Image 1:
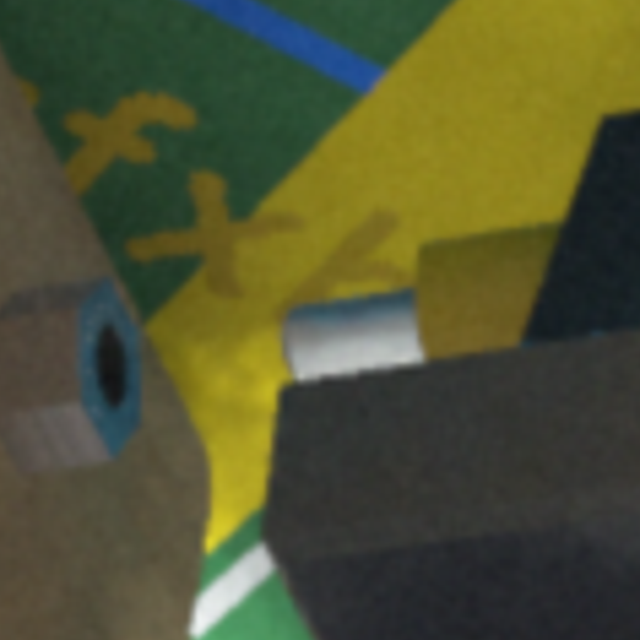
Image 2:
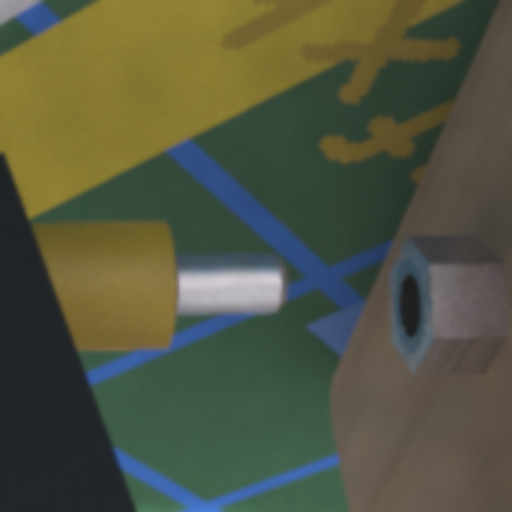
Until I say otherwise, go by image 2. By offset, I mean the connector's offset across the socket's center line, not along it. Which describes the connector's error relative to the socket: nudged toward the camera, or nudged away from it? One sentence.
It's nudged toward the camera.
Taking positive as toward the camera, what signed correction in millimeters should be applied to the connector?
-1 mm
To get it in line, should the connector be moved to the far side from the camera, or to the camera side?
To the far side from the camera, 1 mm.
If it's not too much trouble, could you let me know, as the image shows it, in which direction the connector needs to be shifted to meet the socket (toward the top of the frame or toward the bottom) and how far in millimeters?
Toward the bottom of the frame, 2 mm
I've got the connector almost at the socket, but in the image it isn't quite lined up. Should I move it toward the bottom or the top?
bottom
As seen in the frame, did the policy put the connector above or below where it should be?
Above
